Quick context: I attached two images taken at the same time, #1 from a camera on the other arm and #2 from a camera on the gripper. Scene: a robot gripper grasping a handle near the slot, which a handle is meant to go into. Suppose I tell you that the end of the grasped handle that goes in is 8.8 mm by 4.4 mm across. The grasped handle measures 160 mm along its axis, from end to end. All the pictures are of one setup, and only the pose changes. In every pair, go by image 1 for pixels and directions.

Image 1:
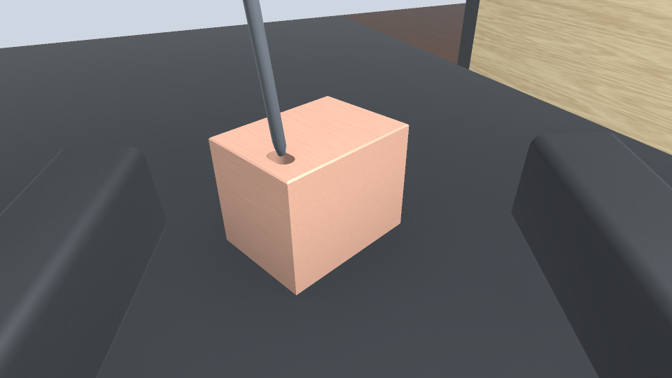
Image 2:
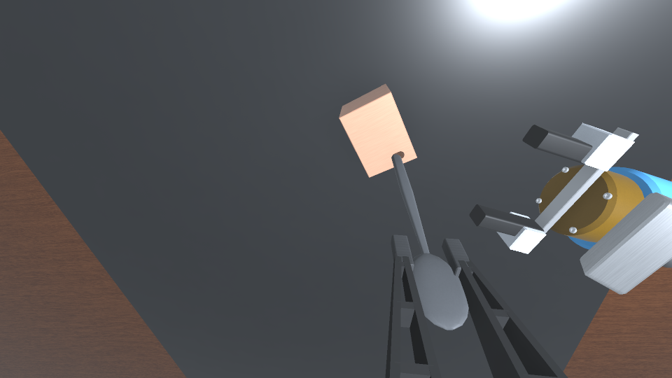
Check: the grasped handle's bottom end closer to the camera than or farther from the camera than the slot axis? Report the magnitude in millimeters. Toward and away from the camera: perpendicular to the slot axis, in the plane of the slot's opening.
farther, 3 mm
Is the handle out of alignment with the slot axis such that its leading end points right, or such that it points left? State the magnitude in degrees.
right, 5°
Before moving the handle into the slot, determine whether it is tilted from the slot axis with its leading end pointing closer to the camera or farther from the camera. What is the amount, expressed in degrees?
farther, 3°
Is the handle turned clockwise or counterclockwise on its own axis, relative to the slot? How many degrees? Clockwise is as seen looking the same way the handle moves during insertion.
clockwise, 29°
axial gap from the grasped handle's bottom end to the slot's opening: 1 mm

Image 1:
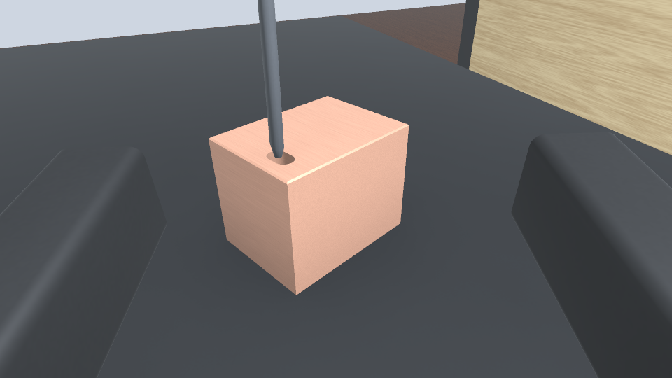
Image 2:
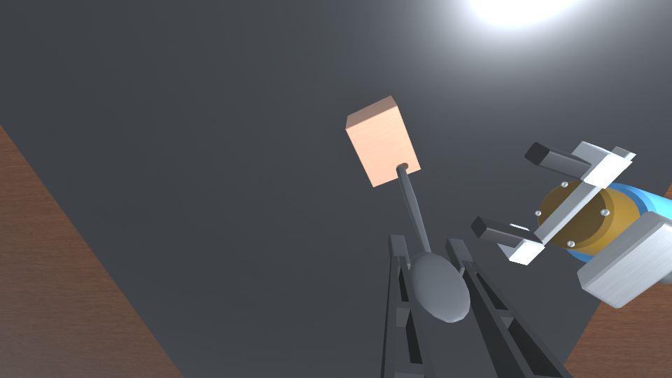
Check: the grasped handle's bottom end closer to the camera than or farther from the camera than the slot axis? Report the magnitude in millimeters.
farther, 2 mm
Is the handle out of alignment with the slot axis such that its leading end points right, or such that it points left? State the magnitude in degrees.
left, 1°
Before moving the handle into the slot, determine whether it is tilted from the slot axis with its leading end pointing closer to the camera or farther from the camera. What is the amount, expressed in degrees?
closer, 1°
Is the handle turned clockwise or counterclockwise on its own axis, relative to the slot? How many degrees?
clockwise, 28°
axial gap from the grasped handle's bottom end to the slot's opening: 0 mm

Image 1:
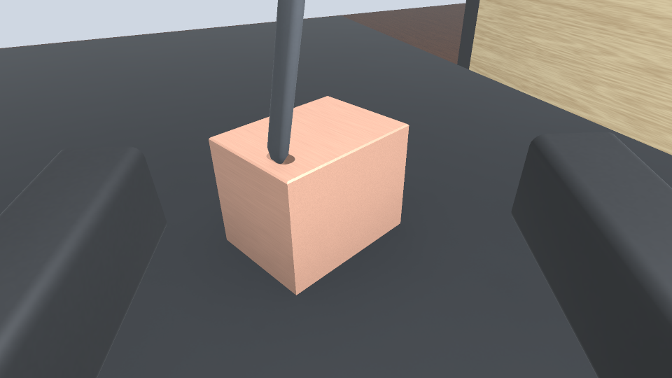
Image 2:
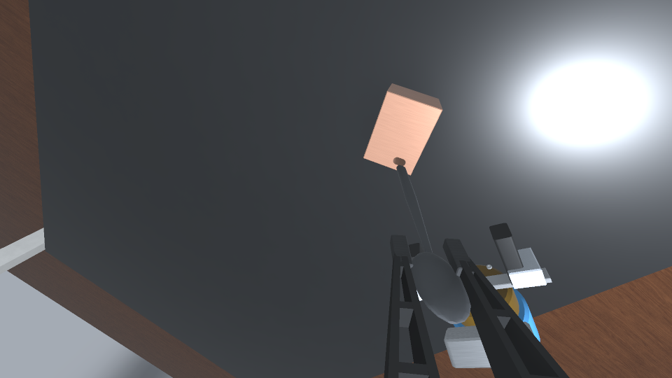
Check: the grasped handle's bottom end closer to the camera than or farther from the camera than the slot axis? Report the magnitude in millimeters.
closer, 4 mm
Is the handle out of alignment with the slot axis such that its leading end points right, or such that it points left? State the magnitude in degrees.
left, 9°
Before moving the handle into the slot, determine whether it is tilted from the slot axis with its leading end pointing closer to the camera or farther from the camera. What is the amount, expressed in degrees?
farther, 7°
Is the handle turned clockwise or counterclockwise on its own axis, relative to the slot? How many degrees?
counterclockwise, 3°
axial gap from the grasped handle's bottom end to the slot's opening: 1 mm

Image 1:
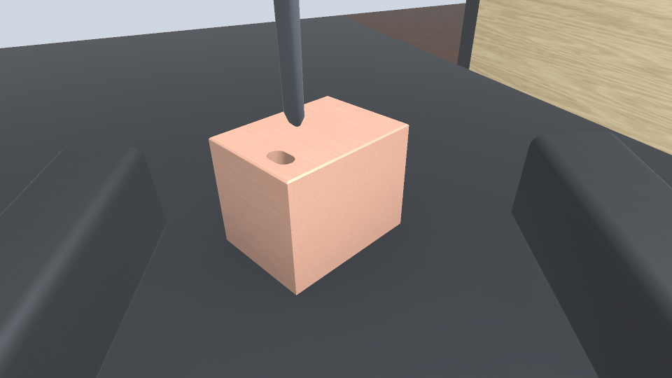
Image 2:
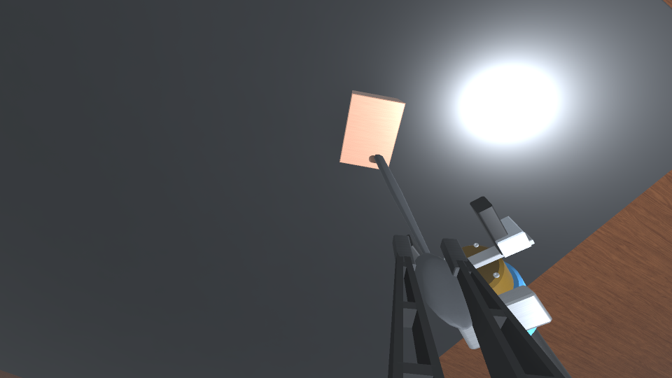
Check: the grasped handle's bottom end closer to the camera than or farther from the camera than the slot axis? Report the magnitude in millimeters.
farther, 4 mm
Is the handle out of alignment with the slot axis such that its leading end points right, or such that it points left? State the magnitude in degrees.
right, 1°
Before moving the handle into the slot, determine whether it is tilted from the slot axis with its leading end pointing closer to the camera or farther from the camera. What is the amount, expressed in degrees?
farther, 15°
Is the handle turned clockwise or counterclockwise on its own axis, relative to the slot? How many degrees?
counterclockwise, 1°
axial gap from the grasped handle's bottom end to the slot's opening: 11 mm
